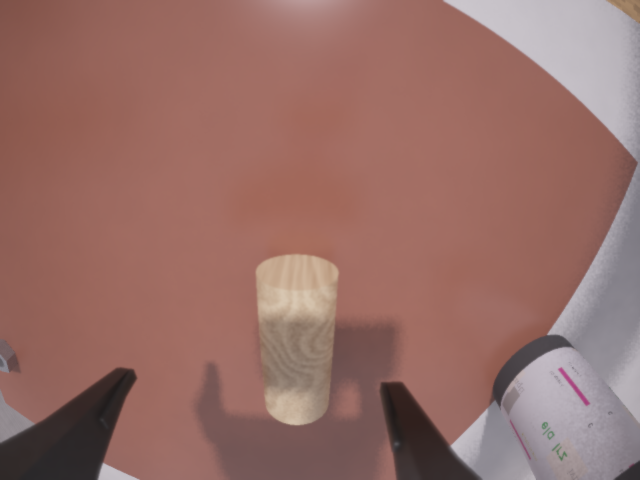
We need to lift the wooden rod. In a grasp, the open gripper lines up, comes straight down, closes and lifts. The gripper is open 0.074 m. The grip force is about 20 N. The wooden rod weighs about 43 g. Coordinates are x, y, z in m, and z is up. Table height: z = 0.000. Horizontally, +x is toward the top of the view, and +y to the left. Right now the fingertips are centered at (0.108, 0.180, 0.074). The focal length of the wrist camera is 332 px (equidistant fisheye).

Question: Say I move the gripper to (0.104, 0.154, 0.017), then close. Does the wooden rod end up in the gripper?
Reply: Yes
